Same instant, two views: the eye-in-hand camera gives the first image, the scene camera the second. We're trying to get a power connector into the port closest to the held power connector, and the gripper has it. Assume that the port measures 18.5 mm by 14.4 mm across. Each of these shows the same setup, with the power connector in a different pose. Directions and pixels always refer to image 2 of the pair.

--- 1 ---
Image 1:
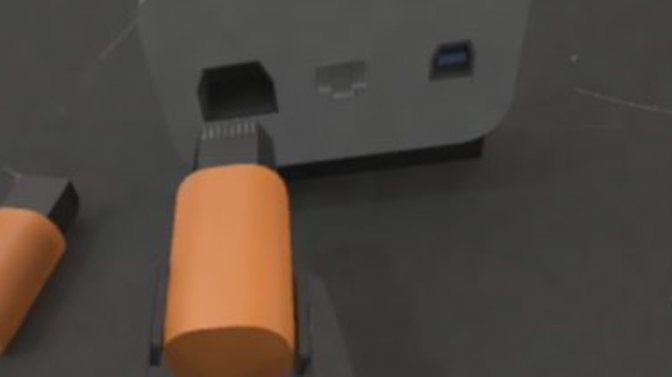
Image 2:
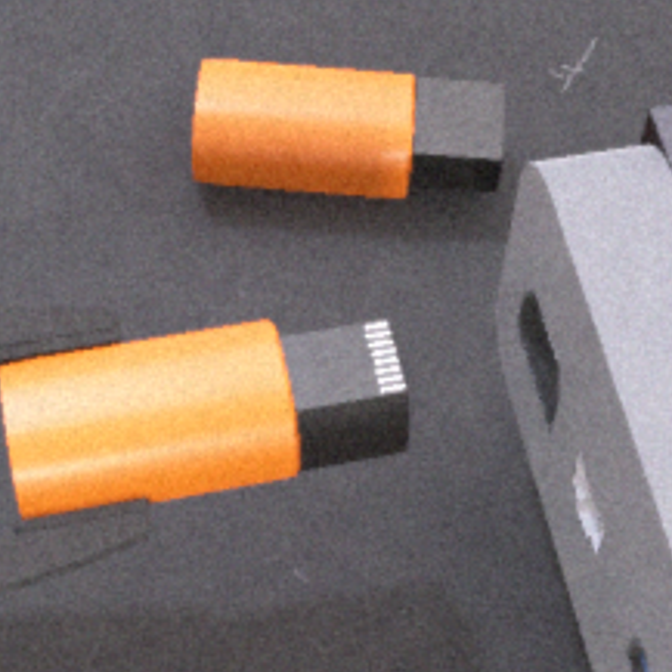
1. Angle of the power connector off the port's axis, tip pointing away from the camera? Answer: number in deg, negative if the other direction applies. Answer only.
-0.1
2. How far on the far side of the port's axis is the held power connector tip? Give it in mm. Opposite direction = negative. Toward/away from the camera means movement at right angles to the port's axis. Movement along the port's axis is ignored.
-0.1
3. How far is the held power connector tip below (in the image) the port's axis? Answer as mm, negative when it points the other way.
0.0
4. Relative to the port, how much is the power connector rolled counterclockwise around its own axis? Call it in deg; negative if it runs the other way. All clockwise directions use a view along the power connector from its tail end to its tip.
0.0
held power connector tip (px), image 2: (396, 378)

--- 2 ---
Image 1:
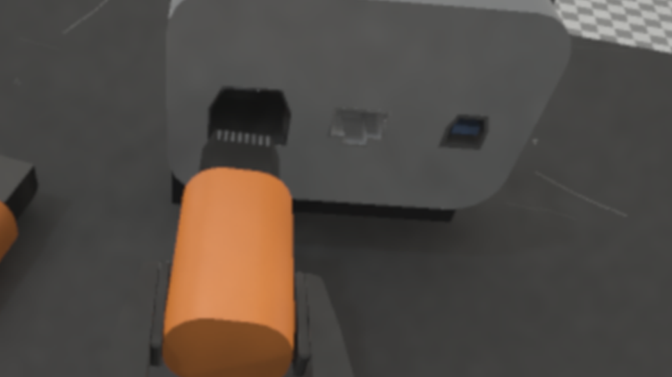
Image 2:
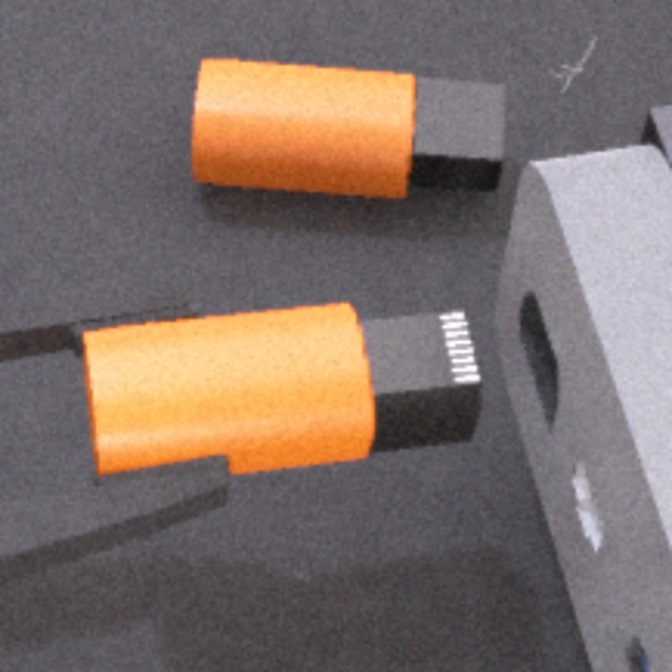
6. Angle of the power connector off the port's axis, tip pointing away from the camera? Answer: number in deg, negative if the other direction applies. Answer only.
2.1
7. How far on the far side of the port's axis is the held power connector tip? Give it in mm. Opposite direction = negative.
4.4
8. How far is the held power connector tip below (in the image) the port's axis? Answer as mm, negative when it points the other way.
0.3
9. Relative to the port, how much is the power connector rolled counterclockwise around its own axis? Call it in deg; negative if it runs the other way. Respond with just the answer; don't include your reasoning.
-1.7
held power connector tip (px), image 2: (466, 368)
